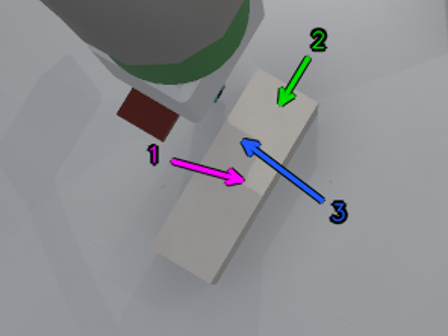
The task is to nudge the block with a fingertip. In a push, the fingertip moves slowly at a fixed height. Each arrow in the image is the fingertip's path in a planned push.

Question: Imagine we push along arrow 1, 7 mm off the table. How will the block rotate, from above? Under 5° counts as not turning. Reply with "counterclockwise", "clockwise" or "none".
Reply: none

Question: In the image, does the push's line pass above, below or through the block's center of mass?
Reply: Through it

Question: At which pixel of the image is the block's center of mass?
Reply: [236, 178]

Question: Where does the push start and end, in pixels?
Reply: From [173, 161] to [240, 179]
